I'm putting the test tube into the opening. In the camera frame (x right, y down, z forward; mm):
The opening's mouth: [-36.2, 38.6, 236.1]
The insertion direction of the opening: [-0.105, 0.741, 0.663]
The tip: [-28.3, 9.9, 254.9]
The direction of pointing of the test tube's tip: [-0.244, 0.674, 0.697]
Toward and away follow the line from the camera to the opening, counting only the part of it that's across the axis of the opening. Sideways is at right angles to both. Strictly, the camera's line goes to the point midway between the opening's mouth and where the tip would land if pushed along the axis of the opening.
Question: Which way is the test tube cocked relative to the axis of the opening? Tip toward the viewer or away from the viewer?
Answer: away

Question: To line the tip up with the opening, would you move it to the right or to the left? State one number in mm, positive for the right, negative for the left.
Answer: -9.5

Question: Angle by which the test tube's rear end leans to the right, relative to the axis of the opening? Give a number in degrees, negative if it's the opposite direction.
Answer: 8

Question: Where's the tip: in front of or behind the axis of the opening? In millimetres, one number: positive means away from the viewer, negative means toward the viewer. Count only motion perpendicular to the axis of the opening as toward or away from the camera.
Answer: 32.6
